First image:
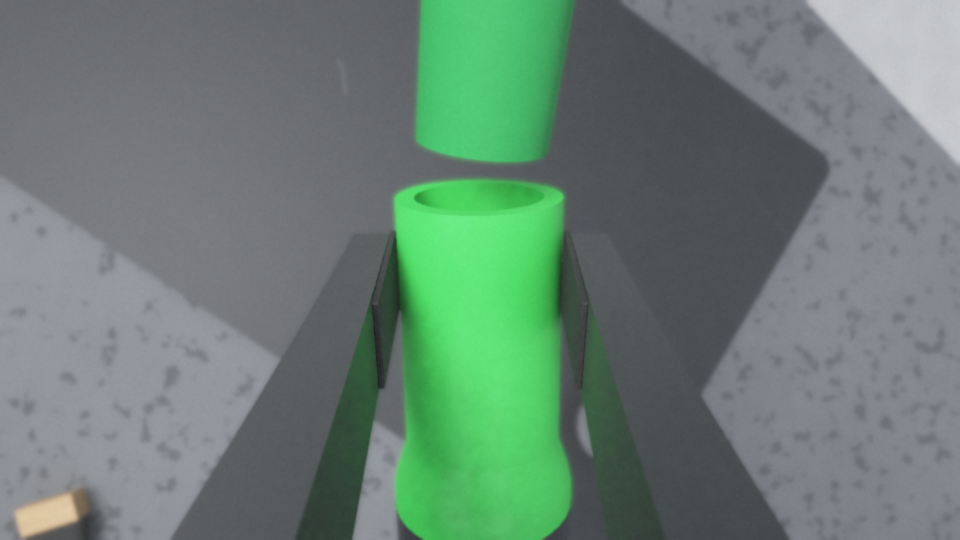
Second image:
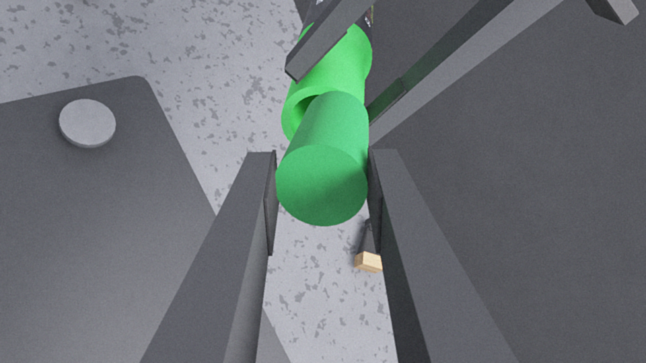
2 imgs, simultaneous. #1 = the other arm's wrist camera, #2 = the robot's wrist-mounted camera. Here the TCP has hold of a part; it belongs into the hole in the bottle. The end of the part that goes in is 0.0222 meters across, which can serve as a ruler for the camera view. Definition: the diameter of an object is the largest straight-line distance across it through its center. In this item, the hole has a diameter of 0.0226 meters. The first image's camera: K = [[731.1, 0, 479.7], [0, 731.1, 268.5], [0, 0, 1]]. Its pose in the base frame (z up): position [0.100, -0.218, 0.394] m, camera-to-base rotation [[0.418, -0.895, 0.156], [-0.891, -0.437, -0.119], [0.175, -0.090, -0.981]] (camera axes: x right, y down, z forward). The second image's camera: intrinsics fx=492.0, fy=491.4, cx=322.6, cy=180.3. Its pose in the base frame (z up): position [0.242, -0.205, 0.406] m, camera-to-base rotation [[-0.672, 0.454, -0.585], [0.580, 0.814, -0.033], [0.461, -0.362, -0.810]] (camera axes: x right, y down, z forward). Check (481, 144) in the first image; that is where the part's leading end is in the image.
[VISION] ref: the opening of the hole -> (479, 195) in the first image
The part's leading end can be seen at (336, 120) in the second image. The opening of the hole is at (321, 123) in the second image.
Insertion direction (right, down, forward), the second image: [0.09, -0.60, 0.79]
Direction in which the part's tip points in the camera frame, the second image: [0.11, -0.48, 0.87]

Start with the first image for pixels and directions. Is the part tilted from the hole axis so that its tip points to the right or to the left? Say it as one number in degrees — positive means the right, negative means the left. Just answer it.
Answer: -7

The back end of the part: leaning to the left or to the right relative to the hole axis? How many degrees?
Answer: 7° right
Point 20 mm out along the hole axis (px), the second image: (315, 154)
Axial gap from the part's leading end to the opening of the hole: 10.3 mm
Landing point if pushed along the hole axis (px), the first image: (482, 208)
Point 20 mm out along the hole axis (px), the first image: (477, 76)

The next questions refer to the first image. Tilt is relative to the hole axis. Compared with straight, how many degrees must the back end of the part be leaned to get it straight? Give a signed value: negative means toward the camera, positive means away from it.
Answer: +5°

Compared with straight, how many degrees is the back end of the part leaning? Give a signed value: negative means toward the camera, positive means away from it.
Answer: -5°
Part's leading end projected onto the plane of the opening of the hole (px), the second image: (338, 105)
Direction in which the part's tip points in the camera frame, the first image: [-0.11, 0.92, 0.39]

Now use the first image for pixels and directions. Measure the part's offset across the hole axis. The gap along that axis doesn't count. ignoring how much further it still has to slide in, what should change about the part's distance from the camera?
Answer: make it farther
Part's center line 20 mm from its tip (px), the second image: (330, 146)
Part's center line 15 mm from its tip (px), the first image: (492, 44)

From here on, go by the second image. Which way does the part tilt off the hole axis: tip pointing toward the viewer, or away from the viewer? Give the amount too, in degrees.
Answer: 8° away
